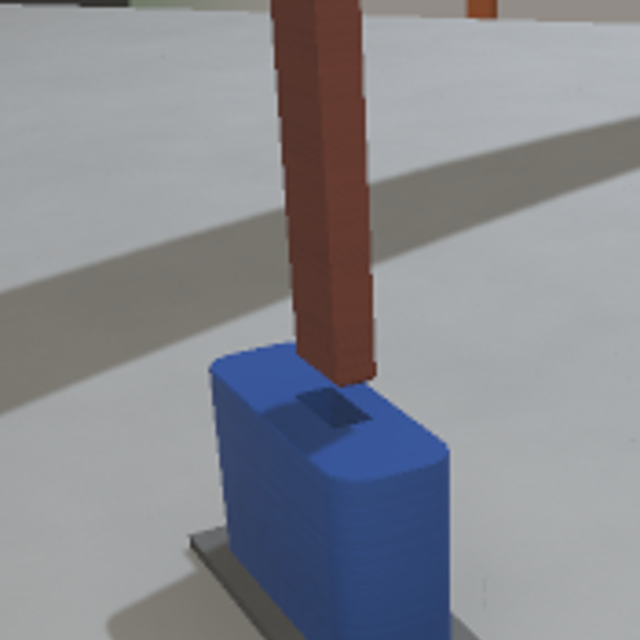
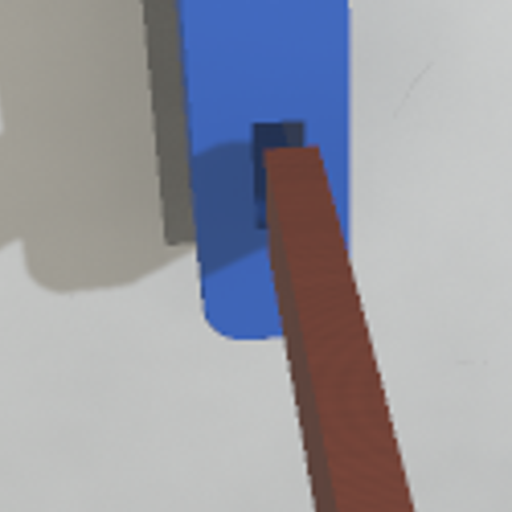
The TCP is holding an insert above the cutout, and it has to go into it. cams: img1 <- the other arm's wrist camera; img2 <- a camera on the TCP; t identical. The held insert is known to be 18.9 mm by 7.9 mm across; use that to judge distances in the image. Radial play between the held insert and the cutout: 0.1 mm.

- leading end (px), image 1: [335, 370]
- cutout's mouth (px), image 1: [332, 407]
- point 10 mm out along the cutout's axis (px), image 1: [329, 356]
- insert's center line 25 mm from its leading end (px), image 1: [327, 236]
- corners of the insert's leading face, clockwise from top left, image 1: [303, 359], [331, 352], [370, 381], [339, 388]
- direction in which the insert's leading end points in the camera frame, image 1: [0.07, 0.83, 0.56]
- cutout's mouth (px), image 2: [280, 175]
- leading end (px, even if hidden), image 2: [292, 198]
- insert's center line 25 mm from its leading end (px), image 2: [312, 288]
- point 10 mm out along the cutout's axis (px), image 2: [287, 207]
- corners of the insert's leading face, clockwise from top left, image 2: [270, 151], [311, 148], [313, 244], [273, 247]
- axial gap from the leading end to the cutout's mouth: 7.2 mm
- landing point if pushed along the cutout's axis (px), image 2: [287, 176]
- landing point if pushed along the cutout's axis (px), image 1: [337, 406]
